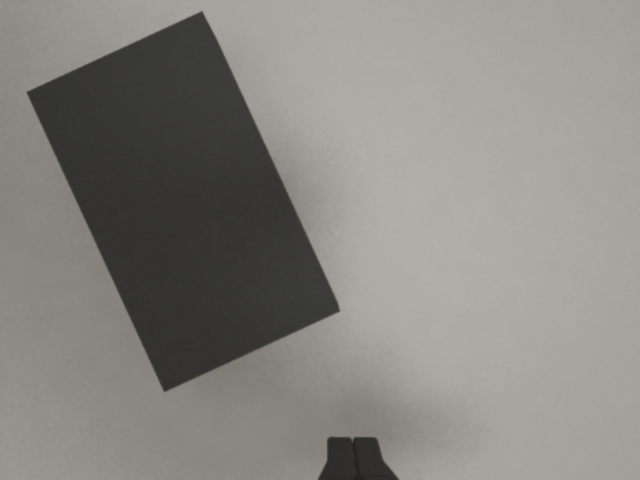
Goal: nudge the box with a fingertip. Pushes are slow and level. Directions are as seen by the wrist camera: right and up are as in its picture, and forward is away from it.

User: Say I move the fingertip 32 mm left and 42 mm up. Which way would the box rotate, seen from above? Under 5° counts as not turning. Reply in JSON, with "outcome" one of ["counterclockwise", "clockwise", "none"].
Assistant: {"outcome": "none"}

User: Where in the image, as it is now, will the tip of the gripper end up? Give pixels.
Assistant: [247, 317]
